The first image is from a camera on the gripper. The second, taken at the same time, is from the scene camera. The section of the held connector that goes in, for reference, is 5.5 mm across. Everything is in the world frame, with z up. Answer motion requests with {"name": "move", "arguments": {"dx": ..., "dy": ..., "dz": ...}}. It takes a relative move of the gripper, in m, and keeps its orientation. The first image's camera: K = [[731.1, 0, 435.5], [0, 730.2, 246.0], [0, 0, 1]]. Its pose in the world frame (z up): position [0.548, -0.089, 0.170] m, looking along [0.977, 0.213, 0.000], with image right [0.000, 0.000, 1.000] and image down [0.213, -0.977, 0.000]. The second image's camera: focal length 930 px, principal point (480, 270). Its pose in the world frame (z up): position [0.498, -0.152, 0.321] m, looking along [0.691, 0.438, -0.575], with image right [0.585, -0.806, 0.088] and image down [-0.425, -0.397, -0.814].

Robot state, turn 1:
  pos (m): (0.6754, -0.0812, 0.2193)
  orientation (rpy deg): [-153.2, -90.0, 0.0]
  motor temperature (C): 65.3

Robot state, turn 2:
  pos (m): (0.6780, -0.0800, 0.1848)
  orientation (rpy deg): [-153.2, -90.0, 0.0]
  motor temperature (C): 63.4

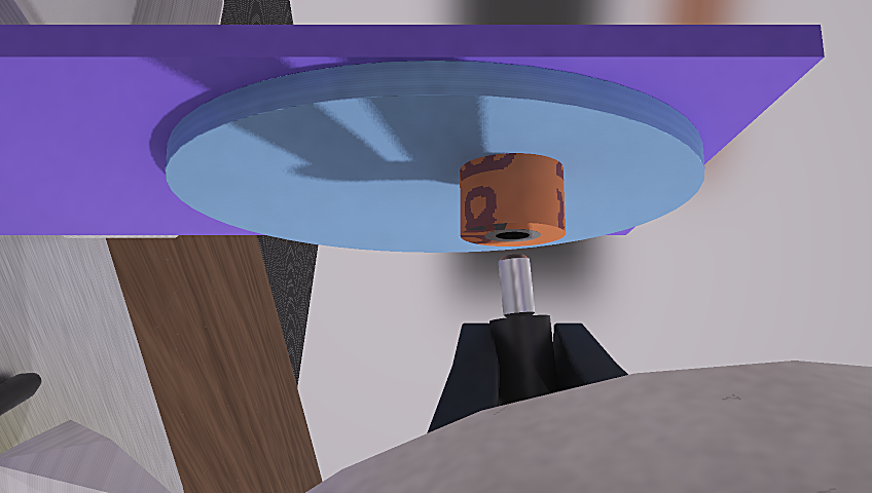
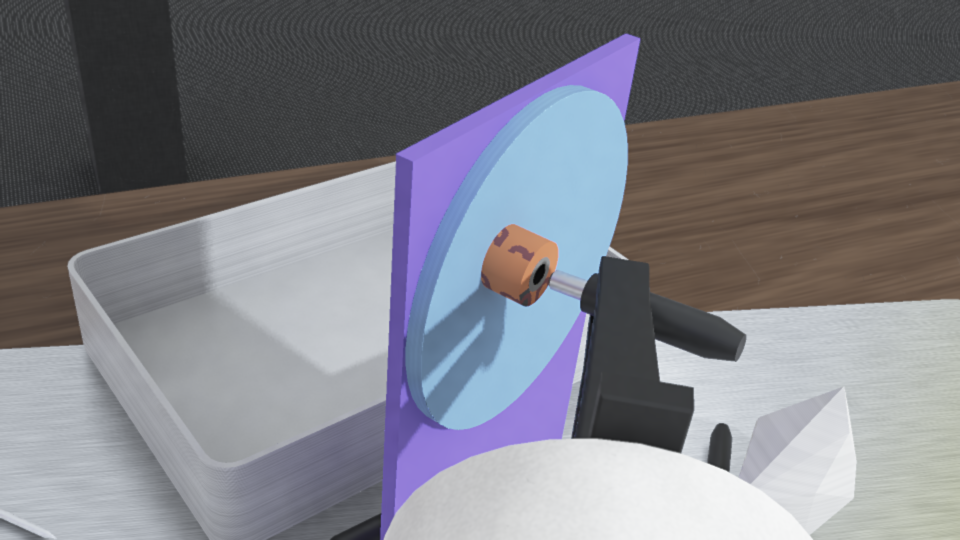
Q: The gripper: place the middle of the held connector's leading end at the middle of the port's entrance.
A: {"name": "move", "arguments": {"dx": -0.0006, "dy": 0.0036, "dz": -0.0001}}
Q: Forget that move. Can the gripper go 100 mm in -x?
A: {"name": "move", "arguments": {"dx": -0.1000, "dy": 0.0000, "dz": 0.0000}}
